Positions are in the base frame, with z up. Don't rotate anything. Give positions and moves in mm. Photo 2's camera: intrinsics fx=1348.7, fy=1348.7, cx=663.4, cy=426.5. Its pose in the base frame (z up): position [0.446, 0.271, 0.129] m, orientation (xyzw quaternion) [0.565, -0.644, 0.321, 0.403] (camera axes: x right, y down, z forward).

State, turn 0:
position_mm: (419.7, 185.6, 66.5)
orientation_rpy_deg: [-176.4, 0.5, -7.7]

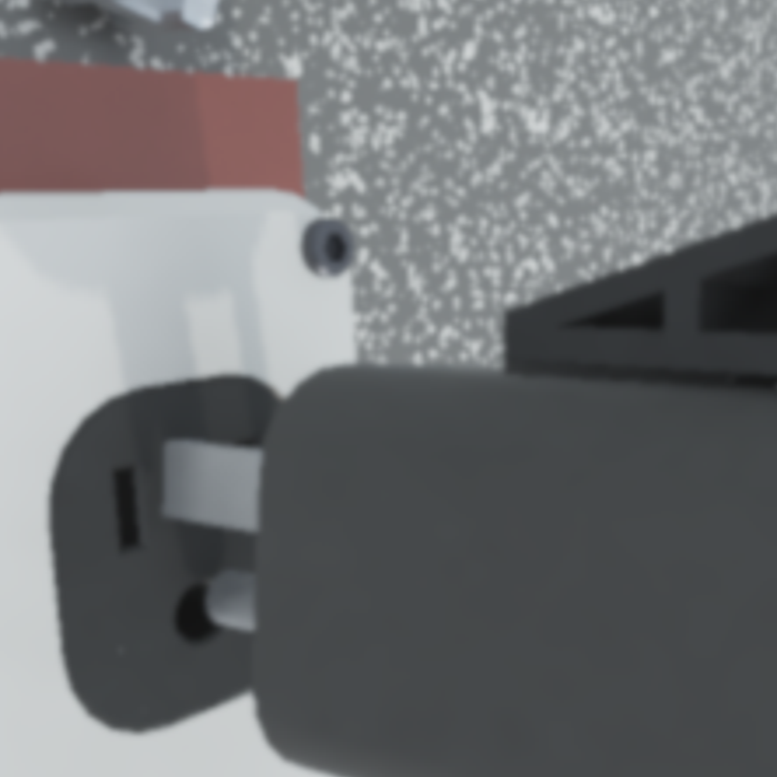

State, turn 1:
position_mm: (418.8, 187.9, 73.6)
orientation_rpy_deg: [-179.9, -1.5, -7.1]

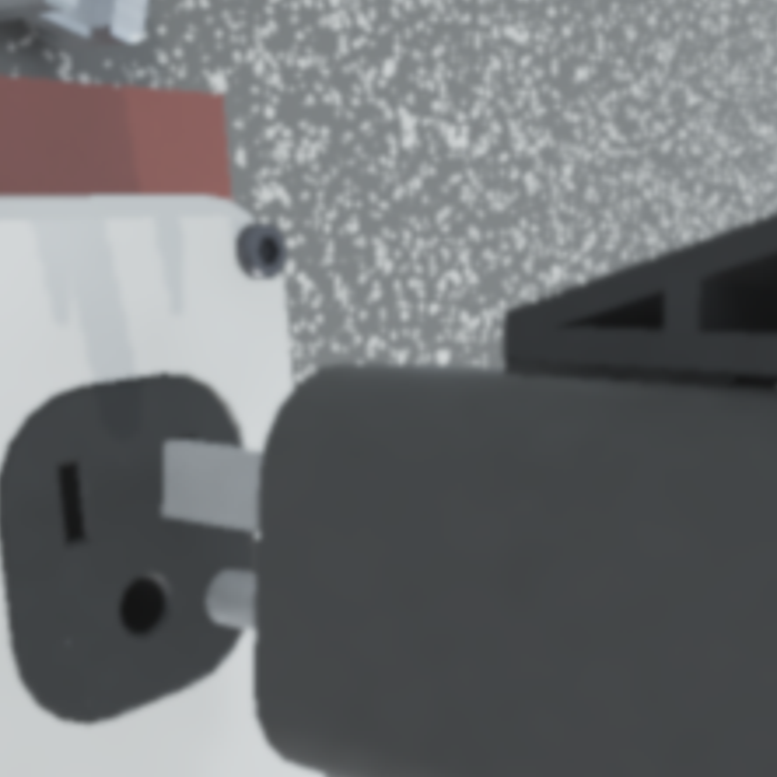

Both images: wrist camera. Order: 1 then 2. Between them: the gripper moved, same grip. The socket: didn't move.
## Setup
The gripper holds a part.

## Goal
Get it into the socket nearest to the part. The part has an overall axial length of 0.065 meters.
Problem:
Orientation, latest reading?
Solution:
[-179.9, -1.5, -7.1]
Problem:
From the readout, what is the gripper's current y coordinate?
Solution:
187.9 mm
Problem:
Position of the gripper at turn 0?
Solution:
(419.7, 185.6, 66.5)
